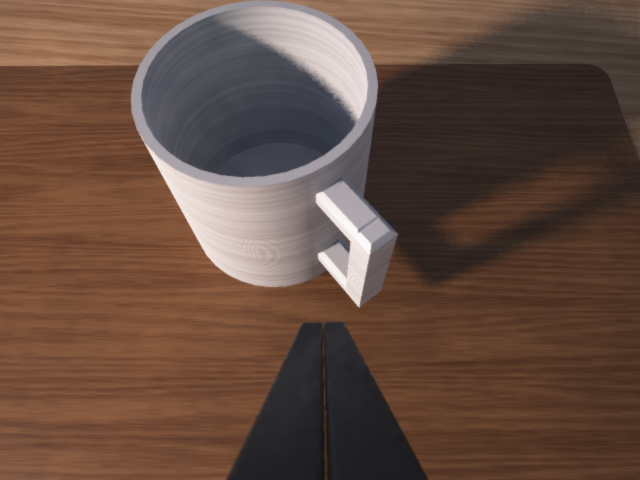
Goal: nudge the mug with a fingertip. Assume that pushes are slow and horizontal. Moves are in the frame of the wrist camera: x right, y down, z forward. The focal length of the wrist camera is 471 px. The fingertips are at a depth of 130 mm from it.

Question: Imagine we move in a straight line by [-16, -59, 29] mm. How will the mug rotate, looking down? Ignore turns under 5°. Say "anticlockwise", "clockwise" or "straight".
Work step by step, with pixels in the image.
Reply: The push goes from [323, 330] to [273, 140].
In the image, it goes mostly up.
The center of mass is at [278, 176]. Projected to the push's height, it's at [266, 105].
The push's line passes through the center of mass.
Pushing up, through the center of mass, slides it with almost no turn.
Answer: straight

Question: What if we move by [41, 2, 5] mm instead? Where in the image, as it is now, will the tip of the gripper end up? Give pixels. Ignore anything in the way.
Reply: [464, 333]

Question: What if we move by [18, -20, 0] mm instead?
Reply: [389, 258]
